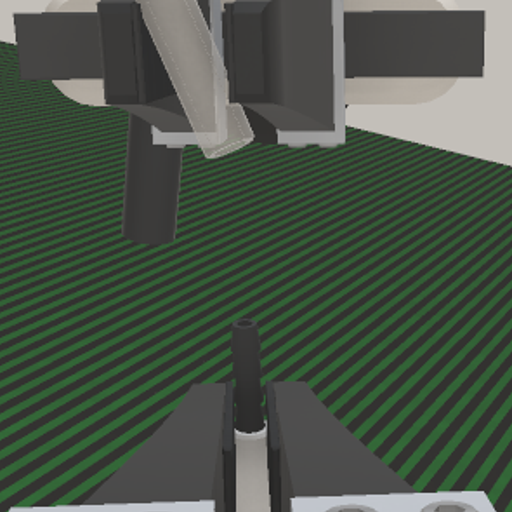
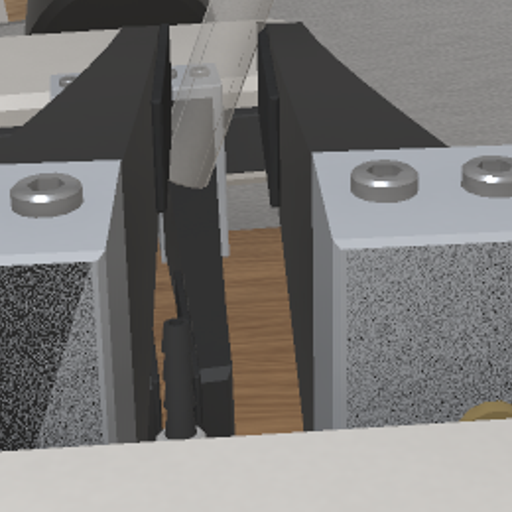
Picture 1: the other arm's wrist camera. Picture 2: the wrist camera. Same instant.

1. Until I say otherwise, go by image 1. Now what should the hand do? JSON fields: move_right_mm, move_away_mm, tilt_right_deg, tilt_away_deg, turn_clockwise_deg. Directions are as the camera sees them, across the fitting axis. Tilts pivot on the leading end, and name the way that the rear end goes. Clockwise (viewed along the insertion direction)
{"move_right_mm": 0.6, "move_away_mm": -10.7, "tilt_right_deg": 21, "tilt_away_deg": -4, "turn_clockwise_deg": 0}
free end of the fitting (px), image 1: (244, 323)
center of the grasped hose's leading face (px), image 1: (230, 148)
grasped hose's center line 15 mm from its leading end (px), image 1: (193, 62)
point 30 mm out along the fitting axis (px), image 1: (234, 149)
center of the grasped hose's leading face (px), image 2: (179, 177)
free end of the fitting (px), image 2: (176, 322)
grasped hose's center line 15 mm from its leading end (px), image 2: (210, 87)
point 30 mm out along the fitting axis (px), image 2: (168, 148)
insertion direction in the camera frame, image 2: [0.01, 0.98, 0.18]
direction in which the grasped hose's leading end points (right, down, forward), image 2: [-0.35, 0.93, 0.15]
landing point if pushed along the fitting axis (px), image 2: (186, 345)
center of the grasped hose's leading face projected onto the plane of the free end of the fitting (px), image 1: (239, 302)
